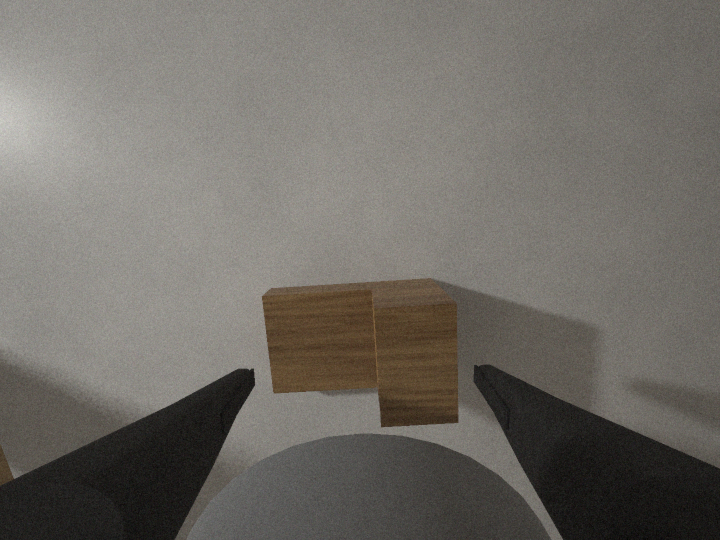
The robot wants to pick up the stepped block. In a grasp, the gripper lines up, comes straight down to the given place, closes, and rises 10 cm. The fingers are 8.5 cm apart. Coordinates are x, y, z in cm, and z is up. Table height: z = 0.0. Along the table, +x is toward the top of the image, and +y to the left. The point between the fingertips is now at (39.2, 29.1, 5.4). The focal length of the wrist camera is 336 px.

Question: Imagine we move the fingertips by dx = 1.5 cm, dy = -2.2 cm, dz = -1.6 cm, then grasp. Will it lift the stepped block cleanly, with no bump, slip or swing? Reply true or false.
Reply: true

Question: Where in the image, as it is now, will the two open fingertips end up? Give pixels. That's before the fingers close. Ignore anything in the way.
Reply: (315, 327) and (515, 323)

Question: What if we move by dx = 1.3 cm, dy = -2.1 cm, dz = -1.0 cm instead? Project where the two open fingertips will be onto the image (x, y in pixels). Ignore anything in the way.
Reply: (311, 336) and (518, 333)

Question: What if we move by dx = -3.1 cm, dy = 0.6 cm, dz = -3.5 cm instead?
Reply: (268, 399) and (435, 396)

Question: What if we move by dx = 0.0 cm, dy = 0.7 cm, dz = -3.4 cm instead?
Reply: (262, 343) and (436, 340)

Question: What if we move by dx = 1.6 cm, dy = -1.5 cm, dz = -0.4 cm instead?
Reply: (292, 334) and (510, 330)

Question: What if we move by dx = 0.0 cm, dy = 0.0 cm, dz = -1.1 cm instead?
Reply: (262, 364) and (465, 360)

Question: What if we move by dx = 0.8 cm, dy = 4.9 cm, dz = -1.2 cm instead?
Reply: (144, 344) and (347, 341)

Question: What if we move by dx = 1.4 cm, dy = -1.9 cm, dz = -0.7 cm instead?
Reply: (305, 336) and (517, 332)
